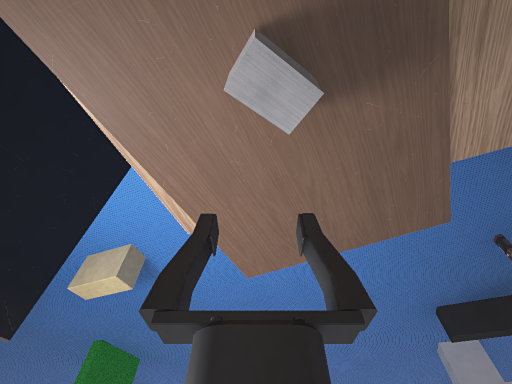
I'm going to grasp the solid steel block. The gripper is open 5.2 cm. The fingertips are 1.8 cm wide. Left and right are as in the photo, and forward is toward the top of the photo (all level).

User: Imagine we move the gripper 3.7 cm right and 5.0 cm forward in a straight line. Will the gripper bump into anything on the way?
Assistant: No
